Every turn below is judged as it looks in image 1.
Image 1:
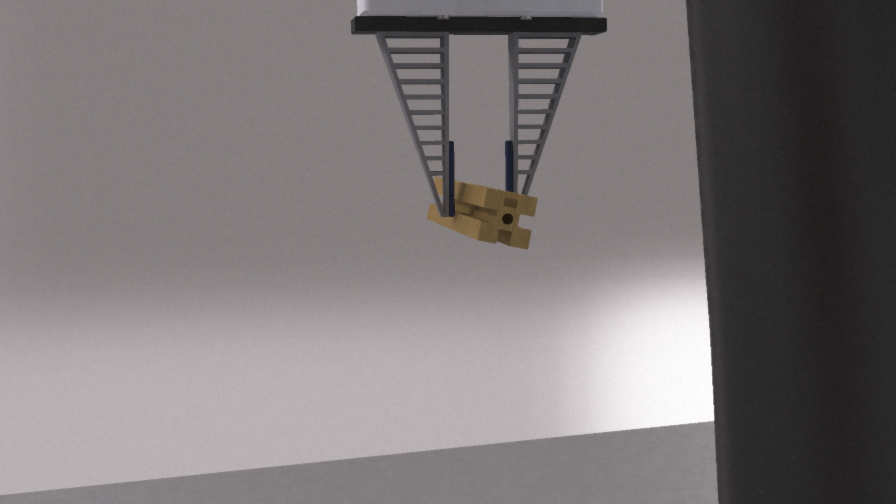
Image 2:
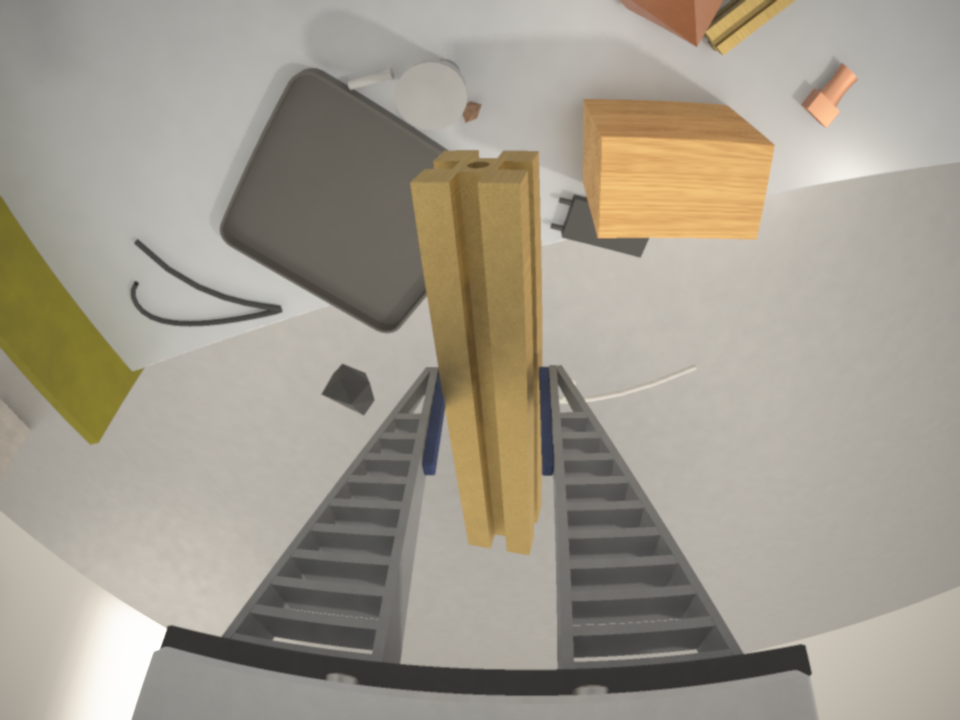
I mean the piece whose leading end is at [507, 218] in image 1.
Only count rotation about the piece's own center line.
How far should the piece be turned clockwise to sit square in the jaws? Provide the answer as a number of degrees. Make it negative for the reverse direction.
-12
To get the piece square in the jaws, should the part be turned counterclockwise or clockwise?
counterclockwise
